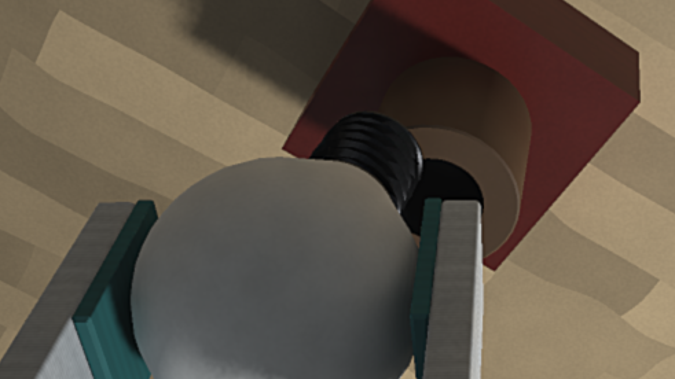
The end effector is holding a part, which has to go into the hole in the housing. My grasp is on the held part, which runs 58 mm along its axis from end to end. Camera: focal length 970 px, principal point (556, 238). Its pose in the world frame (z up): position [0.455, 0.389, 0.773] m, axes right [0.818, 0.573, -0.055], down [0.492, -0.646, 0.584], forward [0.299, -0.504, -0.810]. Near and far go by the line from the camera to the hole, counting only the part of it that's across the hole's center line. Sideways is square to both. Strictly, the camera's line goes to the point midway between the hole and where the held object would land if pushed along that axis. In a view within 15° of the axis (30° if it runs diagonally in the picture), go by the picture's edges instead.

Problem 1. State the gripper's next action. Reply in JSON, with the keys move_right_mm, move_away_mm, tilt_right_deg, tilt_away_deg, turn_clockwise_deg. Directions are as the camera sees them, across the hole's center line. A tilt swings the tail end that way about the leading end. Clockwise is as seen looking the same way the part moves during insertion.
{"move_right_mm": 12.0, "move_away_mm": 8.0, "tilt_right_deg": 6, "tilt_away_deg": -2, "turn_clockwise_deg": 0}

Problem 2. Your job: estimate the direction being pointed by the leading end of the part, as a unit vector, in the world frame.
[0.10, 0.06, -0.99]

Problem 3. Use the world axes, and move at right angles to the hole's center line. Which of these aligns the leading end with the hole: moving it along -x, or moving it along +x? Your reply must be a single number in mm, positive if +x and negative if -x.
13.6

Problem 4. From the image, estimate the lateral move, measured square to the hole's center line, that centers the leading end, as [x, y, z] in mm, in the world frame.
[13.6, -4.7, 0.0]

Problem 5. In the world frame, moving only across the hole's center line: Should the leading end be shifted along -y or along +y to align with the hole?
-y

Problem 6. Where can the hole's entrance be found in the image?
(434, 200)

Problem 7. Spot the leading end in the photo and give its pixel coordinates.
(376, 153)

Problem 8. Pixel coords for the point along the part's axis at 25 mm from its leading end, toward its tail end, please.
(322, 238)

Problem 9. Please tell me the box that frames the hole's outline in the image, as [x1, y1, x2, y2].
[386, 158, 483, 240]

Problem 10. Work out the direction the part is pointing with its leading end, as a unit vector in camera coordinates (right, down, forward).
[0.17, -0.57, 0.80]

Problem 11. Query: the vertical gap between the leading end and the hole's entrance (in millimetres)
3.8

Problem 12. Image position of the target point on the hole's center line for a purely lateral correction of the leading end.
(431, 212)

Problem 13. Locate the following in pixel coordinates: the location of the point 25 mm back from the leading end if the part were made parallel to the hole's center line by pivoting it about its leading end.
(341, 240)

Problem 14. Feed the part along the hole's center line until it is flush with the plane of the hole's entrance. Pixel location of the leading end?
(380, 141)
